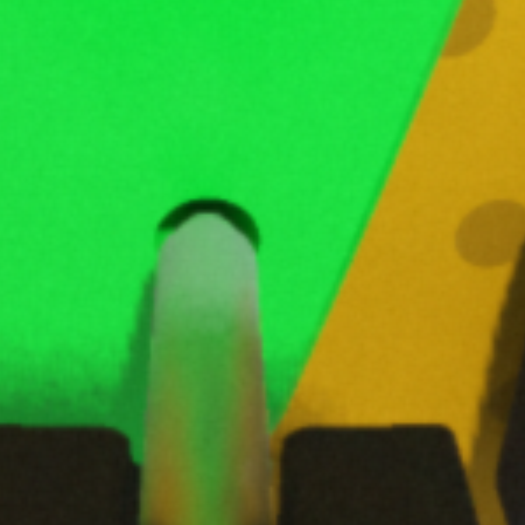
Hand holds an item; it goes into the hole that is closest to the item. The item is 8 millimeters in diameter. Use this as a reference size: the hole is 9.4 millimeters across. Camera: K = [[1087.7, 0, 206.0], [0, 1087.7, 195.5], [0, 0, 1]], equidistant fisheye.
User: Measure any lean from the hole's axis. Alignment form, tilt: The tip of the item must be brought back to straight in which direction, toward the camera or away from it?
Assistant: The tip must be brought back 5° toward the camera.
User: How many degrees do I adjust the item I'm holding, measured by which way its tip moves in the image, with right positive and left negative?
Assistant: -2°
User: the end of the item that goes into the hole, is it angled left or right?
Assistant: right
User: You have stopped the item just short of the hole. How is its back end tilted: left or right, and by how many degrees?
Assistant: Left, 2°
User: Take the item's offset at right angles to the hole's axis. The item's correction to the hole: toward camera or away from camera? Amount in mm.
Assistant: Away from camera, 3 mm.
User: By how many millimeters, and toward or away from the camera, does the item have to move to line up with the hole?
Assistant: 3 mm away from the camera.
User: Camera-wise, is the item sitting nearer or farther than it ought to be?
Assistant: nearer
